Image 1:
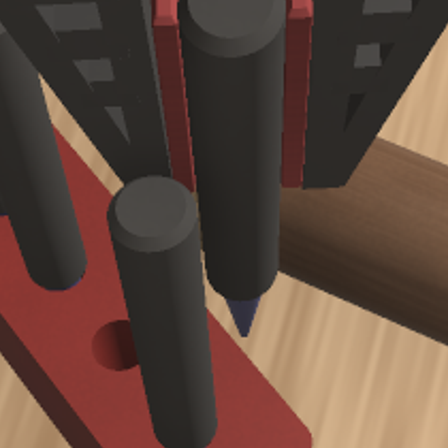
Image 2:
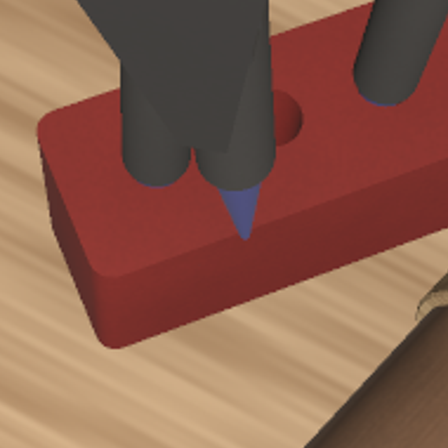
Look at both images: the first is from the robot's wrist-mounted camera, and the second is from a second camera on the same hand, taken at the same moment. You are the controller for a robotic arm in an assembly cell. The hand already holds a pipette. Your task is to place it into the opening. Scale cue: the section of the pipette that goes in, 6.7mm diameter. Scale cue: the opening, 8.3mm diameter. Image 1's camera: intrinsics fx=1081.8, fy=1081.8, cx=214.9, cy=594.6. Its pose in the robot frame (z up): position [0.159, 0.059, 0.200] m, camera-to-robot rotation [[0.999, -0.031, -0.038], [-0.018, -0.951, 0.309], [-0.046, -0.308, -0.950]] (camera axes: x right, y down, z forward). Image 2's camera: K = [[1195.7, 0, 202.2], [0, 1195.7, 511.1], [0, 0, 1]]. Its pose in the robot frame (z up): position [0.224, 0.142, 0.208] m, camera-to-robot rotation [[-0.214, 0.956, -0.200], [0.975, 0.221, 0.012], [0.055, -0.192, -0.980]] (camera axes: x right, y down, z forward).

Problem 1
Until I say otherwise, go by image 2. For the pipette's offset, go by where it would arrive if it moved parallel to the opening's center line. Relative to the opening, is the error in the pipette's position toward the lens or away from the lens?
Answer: Toward the lens
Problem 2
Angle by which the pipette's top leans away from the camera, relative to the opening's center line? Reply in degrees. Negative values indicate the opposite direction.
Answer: 0
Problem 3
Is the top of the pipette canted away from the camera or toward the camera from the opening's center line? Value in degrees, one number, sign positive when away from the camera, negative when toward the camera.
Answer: 0
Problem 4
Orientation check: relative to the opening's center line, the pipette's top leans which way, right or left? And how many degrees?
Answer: 8 degrees left
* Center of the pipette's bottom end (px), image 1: (244, 333)
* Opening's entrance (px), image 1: (120, 345)
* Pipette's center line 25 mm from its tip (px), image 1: (240, 247)
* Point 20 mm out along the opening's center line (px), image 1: (99, 261)
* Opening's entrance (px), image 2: (271, 117)
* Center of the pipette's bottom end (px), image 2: (244, 234)
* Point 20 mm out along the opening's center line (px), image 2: (291, 28)
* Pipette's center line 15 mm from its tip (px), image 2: (238, 176)
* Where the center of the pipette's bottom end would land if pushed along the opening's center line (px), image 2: (243, 240)
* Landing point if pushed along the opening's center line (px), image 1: (244, 340)
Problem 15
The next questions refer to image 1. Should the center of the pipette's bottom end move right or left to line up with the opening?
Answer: Left
